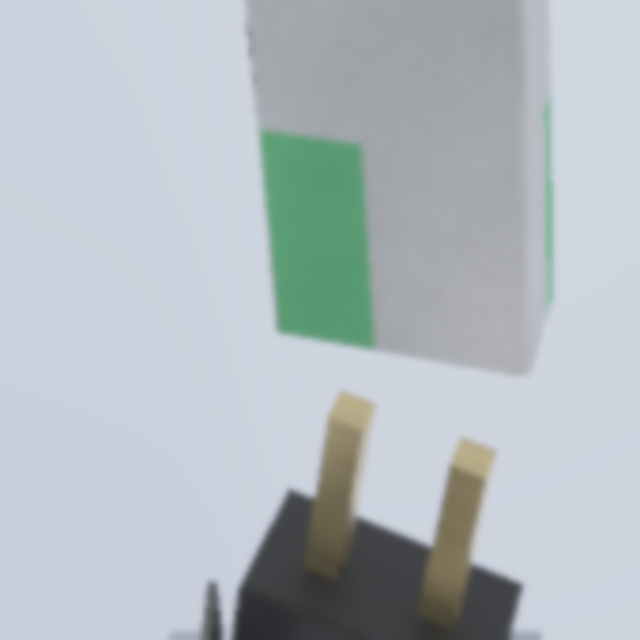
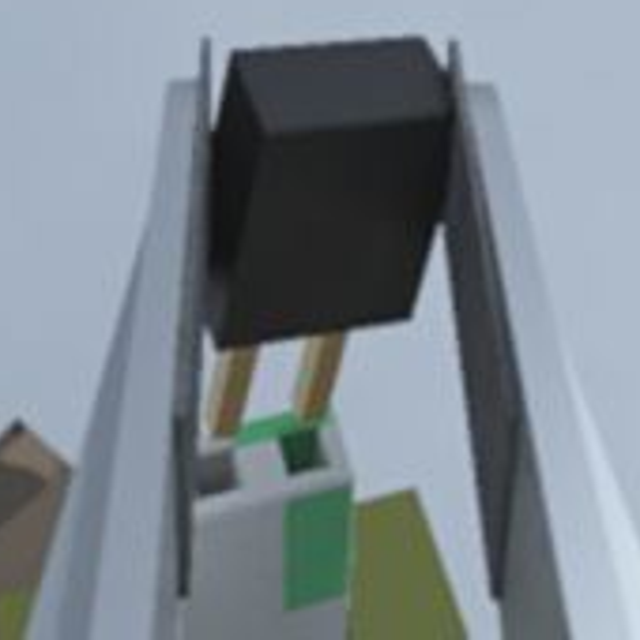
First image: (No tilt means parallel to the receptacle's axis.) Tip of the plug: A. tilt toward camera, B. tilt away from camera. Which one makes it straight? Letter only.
B
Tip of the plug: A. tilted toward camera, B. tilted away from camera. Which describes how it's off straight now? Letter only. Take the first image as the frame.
A
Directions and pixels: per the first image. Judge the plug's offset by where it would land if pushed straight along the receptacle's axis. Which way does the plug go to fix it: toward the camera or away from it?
Away from the camera, 2 mm.
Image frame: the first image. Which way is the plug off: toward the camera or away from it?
Toward the camera, 2 mm.
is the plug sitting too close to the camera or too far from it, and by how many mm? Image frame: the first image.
too close to the camera, 2 mm
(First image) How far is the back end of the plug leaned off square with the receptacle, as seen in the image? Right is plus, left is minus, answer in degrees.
-10.1°
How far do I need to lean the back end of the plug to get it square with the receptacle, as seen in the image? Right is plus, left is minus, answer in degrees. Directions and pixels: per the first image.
10.1°
